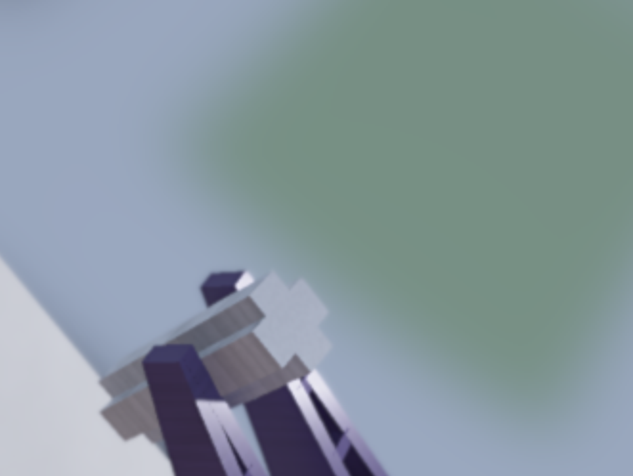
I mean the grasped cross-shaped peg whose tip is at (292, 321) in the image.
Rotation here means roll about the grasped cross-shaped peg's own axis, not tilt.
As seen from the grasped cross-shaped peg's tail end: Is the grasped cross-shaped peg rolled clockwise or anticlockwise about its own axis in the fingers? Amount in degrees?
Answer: 5.1° anticlockwise
